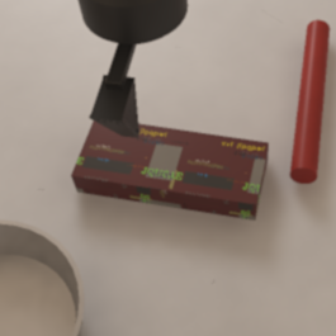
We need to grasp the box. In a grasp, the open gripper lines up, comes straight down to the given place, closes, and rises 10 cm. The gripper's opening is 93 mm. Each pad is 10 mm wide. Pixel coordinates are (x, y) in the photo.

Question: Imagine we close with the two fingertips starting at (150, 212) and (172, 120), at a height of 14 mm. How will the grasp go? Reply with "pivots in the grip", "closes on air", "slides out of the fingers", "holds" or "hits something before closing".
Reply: holds
